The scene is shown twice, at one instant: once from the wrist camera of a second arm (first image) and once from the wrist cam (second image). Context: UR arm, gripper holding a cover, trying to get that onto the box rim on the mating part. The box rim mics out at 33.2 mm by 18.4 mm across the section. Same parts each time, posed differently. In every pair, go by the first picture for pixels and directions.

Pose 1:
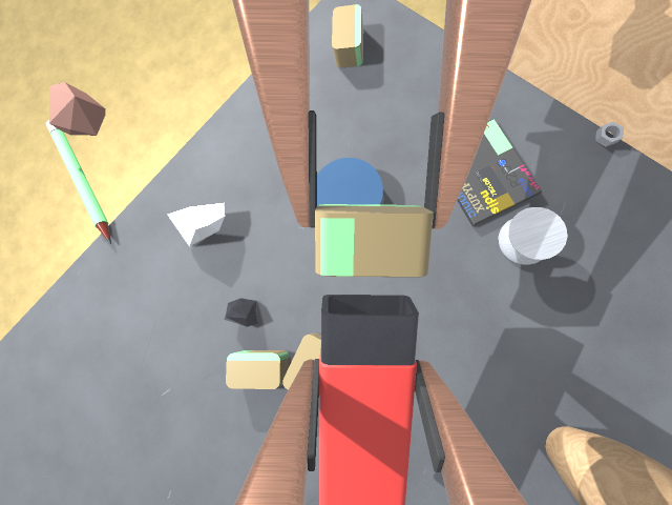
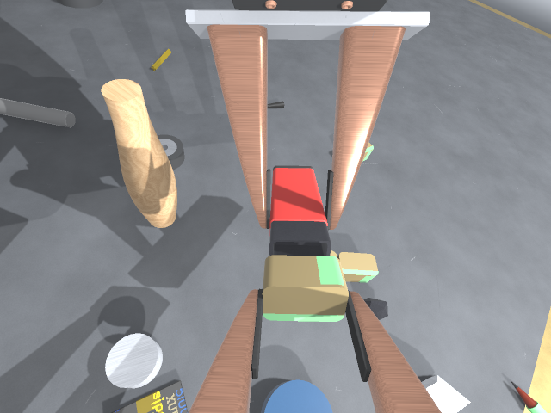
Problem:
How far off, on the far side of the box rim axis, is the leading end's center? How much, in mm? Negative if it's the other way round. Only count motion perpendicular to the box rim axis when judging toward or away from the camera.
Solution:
0

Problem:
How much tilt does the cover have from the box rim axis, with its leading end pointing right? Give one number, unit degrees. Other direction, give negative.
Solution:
0
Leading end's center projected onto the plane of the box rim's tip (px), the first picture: (368,304)

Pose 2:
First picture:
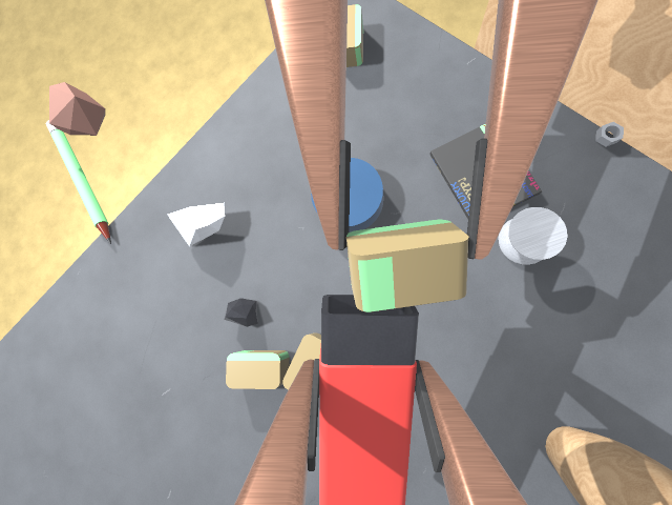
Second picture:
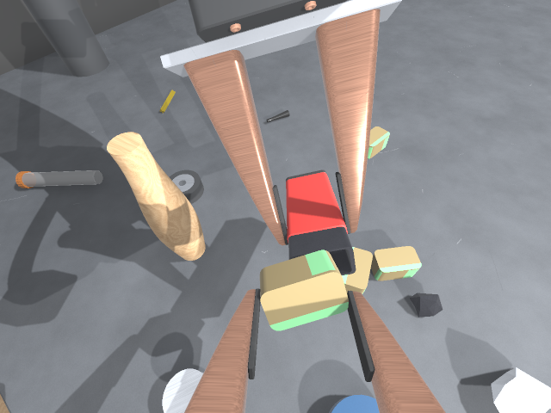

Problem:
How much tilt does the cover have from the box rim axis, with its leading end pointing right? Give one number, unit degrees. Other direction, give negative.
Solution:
6
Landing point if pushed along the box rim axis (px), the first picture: (404,305)

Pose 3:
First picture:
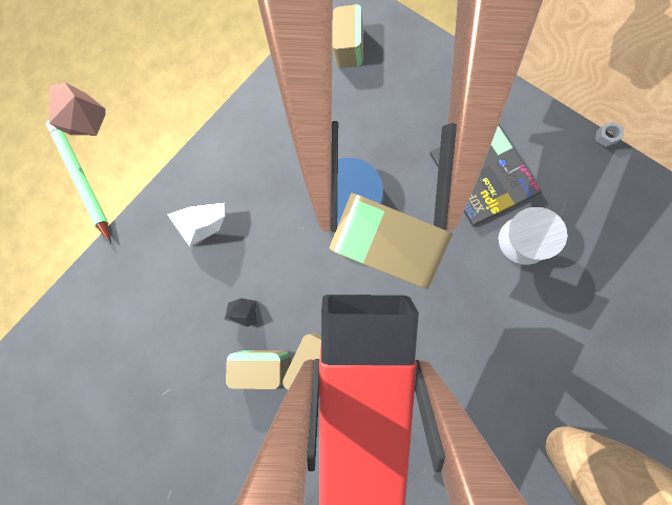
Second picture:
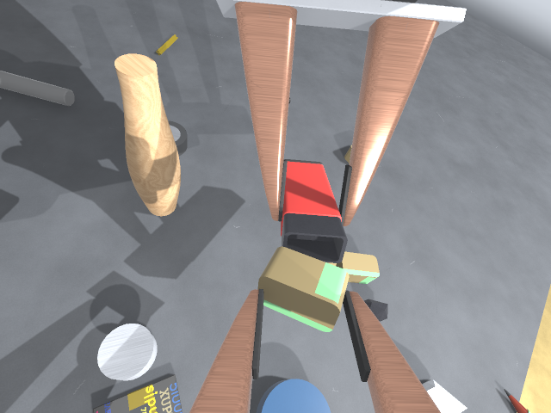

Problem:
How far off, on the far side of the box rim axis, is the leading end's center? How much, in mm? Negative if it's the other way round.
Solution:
5

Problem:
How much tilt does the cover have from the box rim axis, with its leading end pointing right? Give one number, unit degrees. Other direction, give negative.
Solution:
-20
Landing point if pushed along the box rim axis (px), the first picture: (375,299)

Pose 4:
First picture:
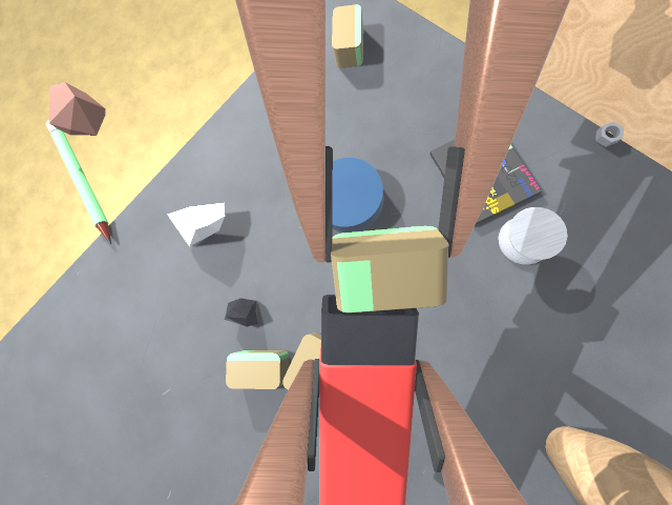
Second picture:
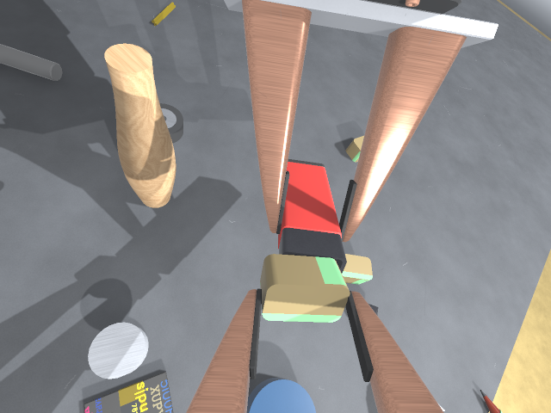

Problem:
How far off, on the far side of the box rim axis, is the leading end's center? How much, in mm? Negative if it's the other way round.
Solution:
2

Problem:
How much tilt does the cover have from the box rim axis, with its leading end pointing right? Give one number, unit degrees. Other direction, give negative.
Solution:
5
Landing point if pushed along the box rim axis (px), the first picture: (388,304)

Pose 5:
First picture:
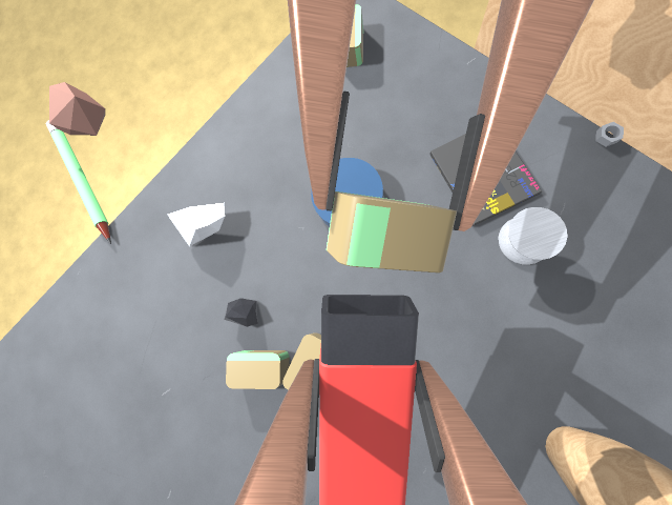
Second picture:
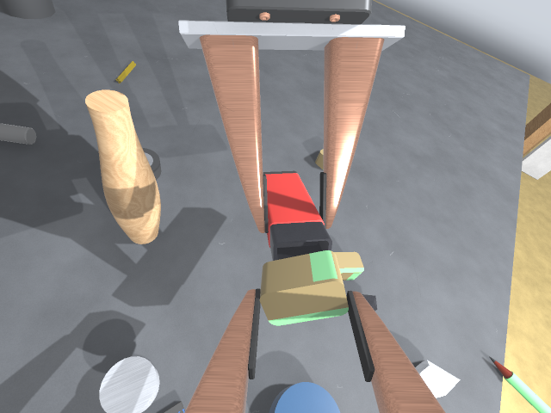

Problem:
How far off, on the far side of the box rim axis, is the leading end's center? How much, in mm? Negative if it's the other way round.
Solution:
-2

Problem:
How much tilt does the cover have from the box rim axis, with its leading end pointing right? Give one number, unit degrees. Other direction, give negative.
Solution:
-8
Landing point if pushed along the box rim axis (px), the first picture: (381,307)

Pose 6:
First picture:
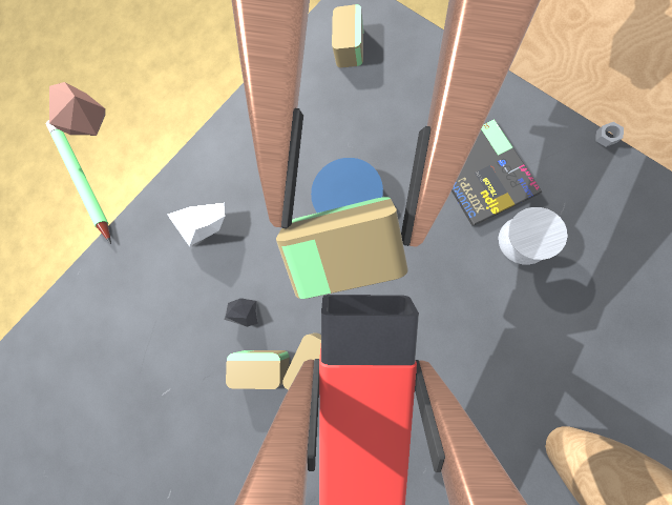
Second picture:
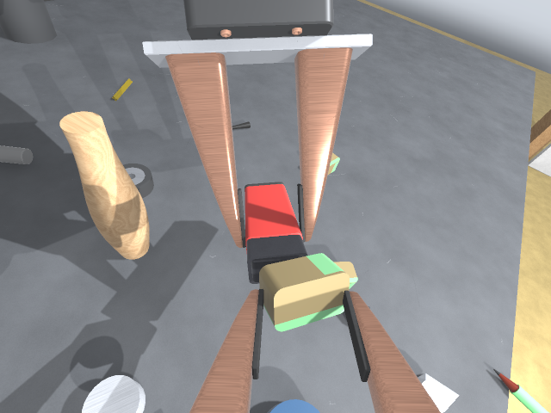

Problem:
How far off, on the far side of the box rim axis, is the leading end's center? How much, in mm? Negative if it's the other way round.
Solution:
-4

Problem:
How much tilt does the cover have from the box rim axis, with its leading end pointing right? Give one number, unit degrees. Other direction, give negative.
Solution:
15
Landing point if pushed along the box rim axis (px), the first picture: (349,308)
